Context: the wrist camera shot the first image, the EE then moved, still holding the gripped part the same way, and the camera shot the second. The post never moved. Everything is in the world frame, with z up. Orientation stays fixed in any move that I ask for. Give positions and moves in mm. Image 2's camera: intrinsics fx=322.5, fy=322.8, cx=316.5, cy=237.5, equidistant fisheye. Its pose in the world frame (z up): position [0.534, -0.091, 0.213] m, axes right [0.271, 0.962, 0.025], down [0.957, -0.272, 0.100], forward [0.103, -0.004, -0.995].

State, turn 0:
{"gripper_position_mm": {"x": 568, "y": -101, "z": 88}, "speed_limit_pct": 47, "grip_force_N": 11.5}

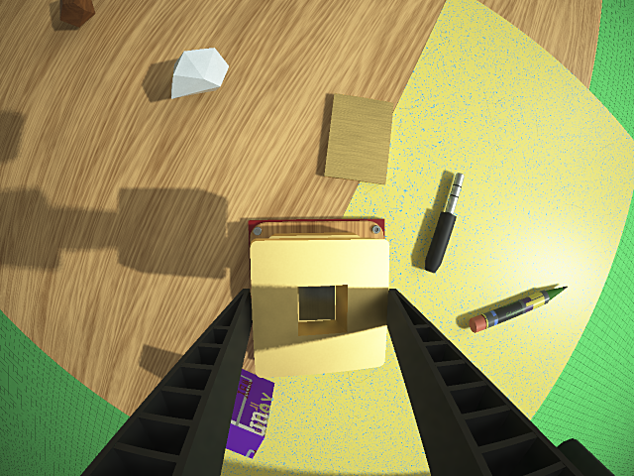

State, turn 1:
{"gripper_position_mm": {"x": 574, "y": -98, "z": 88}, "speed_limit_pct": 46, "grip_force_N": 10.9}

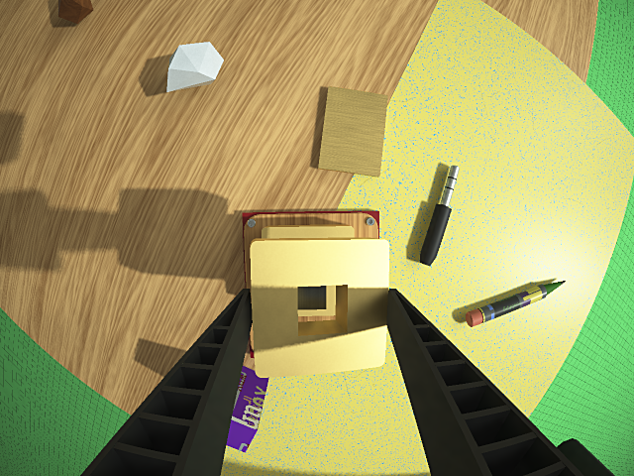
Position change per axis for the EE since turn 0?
{"x": 6, "y": 3, "z": 0}
